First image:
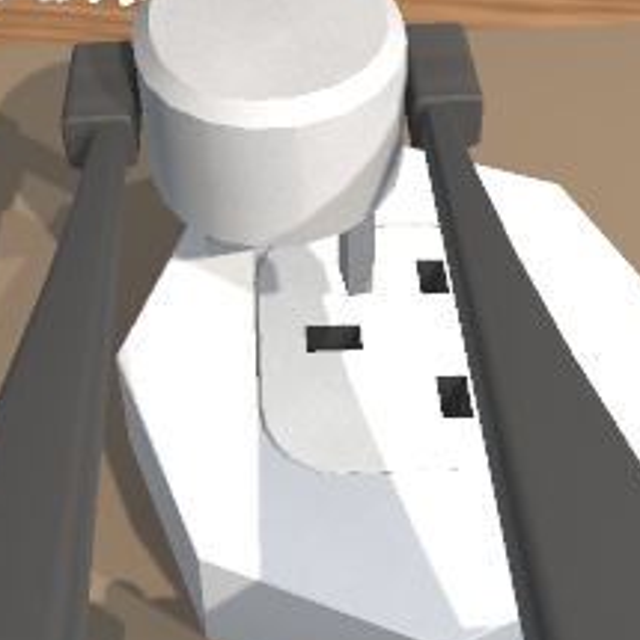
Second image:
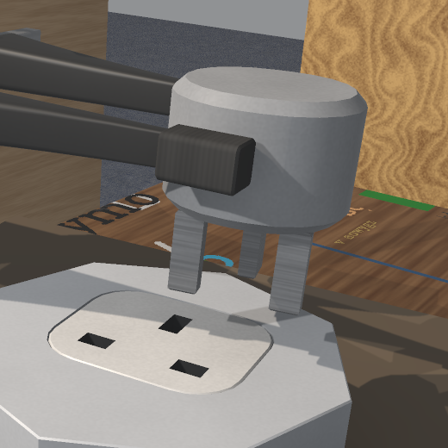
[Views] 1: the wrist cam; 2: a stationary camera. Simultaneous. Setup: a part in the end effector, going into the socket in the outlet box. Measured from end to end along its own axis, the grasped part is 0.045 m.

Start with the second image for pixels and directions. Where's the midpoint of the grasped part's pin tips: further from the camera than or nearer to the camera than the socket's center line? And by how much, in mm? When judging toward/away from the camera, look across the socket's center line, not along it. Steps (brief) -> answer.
The second image: tip at [242, 283], socket at [161, 336]
The first image: tip at [279, 237], socket at [382, 335]
Let g be the gap along the axis, d the offset away from the second image's camera, and s the offset to the right in the second image
s ≈ 16.7 mm
In the second image it looks 13.2 mm out along the axis: 0.89 g + 0.46 d - 0.02 s = 13.2
In the first image it looks -17.2 mm across the axis (right is positive): -0.85 d - 0.52 s = -17.2
Solving: g = 10.0 mm, d = 10.0 mm
Answer: Further, 10.0 mm
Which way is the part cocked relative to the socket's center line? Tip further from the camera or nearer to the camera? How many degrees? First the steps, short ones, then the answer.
If it were straight, the part would be seen about 66° from end-on
It's seen about 67° from end-on
Its top leans 67 - 66 = 1° further from the camera, so its tip points nearer to the camera
Answer: Nearer, 1°
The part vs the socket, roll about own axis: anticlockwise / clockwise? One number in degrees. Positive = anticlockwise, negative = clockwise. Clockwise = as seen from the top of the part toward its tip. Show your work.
Across its tip, its midline runs from [181, 271] to [306, 296]
Matched to the socket, that would run from [184, 268] to [304, 300]
So it's rolled about 9° anticlockwise
Answer: 9
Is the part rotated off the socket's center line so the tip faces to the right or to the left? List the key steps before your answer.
Tip at [242, 283]
30 mm back along its center line: [260, 153]
If it were straight, that would be at [256, 154]
The difference has a component of 4.0 px to the right
At about 4.83 px/mm, that's 4.0 / 4.83 = 0.8 mm
Its top leans asin(0.8 / 30) = 2° that way, so its tip points to the left
Answer: Left
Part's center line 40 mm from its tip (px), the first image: [268, 42]
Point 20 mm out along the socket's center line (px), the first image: [387, 252]
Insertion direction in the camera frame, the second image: [-0.03, 0.92, 0.39]
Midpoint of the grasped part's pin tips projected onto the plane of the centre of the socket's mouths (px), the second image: [238, 324]
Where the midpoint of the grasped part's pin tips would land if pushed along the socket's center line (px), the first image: [280, 277]
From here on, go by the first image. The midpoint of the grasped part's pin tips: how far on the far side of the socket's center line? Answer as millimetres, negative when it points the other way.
10.4
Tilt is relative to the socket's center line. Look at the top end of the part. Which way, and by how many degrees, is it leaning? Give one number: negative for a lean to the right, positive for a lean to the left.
+2°
